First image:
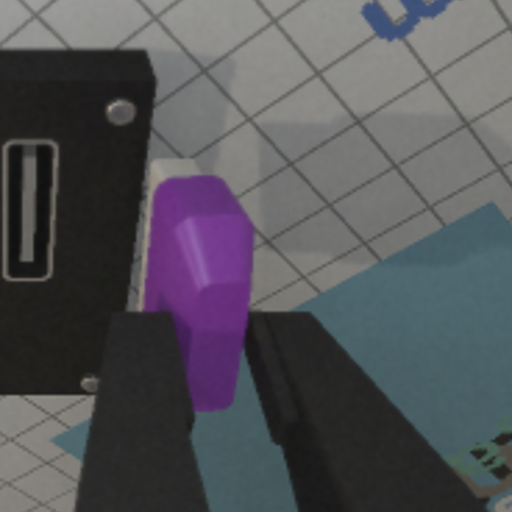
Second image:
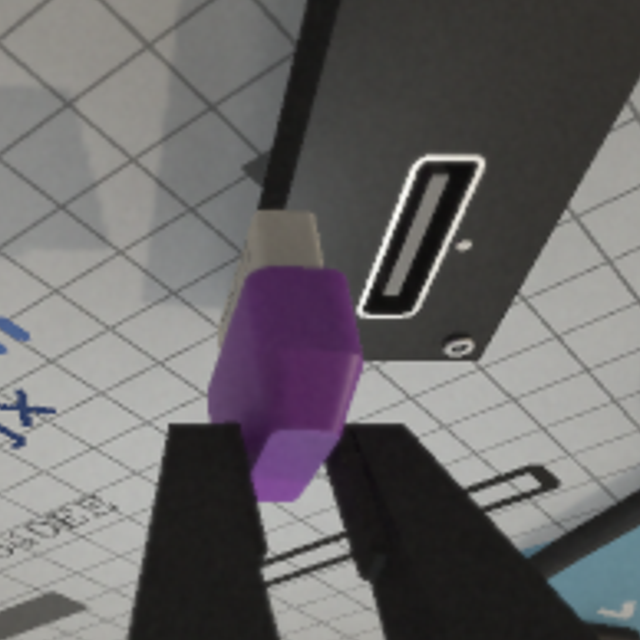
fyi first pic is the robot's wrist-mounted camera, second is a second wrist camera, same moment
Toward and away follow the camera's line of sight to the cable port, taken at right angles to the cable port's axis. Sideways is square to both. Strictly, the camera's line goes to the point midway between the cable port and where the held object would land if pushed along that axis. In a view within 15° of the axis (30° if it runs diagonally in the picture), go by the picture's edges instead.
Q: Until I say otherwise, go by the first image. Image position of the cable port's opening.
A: (28, 215)
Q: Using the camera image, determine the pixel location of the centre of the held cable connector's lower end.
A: (164, 238)
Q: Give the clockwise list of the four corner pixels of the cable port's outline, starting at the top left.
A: (7, 143), (54, 143), (47, 277), (6, 277)
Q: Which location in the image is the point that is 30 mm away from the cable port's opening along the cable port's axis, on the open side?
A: (35, 355)
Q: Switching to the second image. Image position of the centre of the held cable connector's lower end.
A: (260, 277)
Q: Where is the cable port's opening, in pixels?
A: (415, 243)
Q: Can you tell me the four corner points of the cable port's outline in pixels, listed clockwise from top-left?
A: (420, 159), (481, 159), (411, 314), (360, 314)
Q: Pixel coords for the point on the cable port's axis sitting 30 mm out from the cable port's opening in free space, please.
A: (502, 430)
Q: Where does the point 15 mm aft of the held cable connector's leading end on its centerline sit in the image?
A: (273, 377)
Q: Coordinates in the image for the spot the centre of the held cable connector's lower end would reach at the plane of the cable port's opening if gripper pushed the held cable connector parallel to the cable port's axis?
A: (252, 244)
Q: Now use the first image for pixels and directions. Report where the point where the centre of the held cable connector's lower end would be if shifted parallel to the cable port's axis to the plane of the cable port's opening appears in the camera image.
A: (158, 213)
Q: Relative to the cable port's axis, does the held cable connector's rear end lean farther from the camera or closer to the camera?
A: closer
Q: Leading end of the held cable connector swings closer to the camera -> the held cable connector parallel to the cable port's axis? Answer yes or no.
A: yes
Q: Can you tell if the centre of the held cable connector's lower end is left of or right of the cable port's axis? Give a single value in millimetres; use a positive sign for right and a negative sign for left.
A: 23.1
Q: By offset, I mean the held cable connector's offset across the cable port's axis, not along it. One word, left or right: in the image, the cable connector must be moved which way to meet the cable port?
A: left
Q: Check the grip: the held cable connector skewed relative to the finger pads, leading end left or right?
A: left
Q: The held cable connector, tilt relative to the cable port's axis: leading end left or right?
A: left
